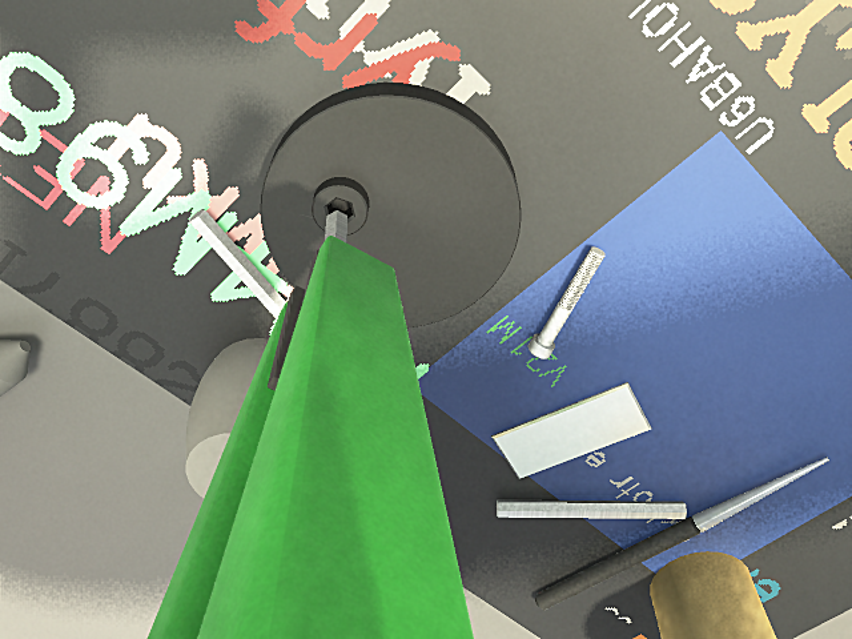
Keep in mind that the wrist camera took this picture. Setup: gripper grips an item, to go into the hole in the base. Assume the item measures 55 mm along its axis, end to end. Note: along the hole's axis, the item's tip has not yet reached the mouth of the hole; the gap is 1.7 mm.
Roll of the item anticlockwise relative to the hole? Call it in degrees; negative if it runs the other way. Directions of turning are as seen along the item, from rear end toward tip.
-11

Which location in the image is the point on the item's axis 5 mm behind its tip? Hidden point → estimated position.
[336, 229]

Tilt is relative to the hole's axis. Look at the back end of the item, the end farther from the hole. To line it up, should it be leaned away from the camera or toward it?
Away

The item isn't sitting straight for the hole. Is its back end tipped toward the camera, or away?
Toward

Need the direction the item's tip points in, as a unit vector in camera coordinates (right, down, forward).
[-0.07, -0.46, 0.88]

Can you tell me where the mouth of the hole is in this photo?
[339, 212]

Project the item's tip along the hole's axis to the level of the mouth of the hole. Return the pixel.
[338, 217]

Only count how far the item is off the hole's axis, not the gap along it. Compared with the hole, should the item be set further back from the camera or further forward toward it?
Further forward

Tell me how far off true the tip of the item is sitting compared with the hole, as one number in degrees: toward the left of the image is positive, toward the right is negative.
3°

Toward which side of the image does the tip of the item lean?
Left
